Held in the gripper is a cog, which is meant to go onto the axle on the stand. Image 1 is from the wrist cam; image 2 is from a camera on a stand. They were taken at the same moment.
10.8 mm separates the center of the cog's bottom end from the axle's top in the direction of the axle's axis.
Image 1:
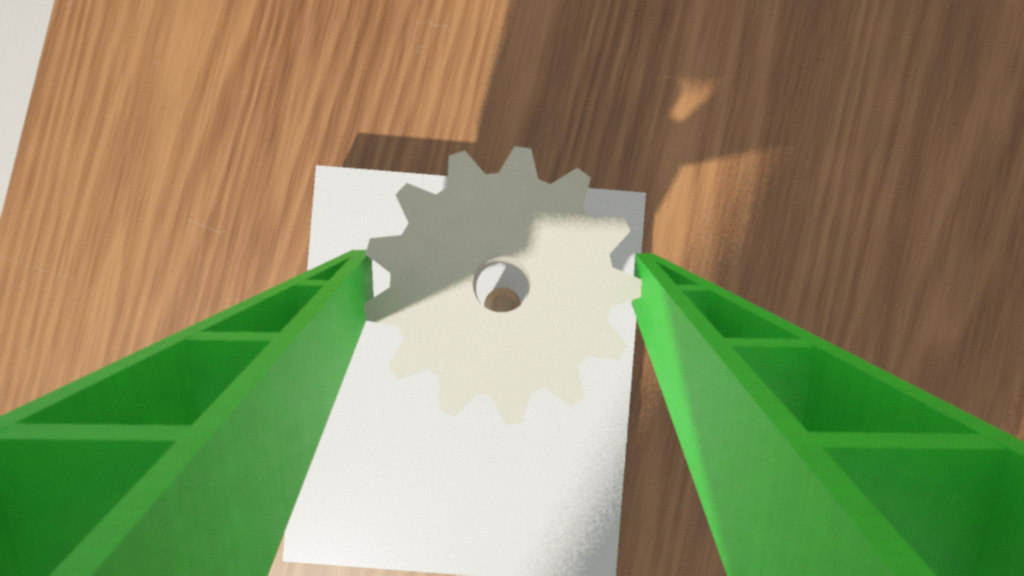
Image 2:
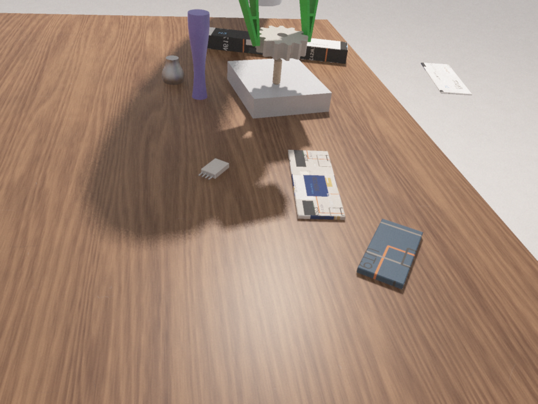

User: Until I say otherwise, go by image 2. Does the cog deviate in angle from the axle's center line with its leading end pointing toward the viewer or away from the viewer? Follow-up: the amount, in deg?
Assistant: 2.2° away

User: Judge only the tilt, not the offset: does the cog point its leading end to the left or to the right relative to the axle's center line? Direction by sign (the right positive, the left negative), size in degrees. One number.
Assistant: -1.5

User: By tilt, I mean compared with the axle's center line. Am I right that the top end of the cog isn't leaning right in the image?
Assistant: No

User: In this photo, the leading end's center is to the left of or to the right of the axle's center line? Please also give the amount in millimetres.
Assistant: 1.8 mm right

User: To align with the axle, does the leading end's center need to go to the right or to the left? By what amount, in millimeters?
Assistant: 1.8 mm left

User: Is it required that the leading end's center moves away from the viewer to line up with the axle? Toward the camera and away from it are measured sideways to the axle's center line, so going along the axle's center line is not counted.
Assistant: Yes

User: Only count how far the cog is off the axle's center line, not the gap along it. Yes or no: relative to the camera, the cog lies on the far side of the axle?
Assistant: No
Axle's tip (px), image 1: (502, 306)
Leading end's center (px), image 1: (502, 288)
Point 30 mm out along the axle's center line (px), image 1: (502, 308)
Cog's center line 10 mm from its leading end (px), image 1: (501, 285)
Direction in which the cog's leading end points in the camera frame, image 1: [0.00, 0.06, 1.00]
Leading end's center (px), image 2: (280, 50)
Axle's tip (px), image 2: (278, 58)
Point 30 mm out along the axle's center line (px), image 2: (280, 30)
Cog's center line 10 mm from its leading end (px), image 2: (281, 41)
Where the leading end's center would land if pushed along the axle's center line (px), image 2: (279, 60)
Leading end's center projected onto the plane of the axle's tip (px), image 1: (502, 289)

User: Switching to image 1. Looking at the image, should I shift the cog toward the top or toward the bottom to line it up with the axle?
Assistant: Shift it toward the bottom of the image.

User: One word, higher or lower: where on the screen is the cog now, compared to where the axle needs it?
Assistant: higher
